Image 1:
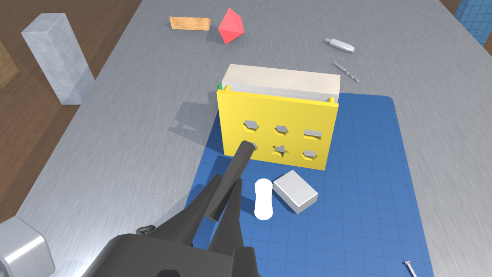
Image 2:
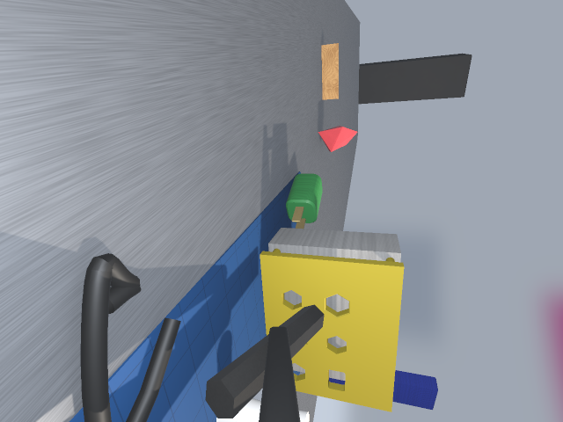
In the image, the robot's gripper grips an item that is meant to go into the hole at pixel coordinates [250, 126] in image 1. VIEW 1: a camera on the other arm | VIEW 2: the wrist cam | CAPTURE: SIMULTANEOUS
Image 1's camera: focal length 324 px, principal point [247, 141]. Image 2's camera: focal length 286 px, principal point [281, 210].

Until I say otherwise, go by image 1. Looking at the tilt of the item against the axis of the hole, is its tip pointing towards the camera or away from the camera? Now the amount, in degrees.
18° towards
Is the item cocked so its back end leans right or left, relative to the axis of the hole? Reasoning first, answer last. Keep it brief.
Tip at [248, 144]
50 mm back along its center line: [223, 192]
If it were straight, that would be at [234, 188]
The difference has a component of 9.4 px left
At about 1.2 px/mm, that's 9.4 / 1.2 = 7.8 mm
Its back end leans asin(7.8 / 50) = 9° that way, so its tip points right
Final answer: left
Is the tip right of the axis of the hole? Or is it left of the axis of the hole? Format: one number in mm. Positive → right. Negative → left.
3.3
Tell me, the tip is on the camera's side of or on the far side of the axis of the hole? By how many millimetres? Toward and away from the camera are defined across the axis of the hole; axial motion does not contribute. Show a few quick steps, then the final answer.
Image 1: tip at [248, 144], hole at [250, 126]
Image 2: tip at [313, 316], hole at [337, 306]
Let g be the gap along the axis, d the offset away from image 1's camera, and s the offset to the right in image 1
s ≈ 3.3 mm
In image 1 it looks 16.6 mm out along the axis: 0.71 g + 0.71 d - 0.01 s = 16.6
In image 2 it looks -11.7 mm across the axis (right is positive): -0.99 d - 0.11 s = -11.7
Solving: g = 12.0 mm, d = 11.5 mm
Final answer: 11.5 mm to the far side
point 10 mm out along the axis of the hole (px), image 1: [248, 133]
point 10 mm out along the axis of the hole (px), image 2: [335, 316]
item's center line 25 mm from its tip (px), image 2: [291, 336]
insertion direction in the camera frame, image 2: [0.28, -0.30, 0.91]
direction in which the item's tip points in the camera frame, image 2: [0.52, -0.06, 0.85]
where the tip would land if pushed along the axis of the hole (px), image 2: [316, 303]
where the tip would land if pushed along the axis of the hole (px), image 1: [251, 135]
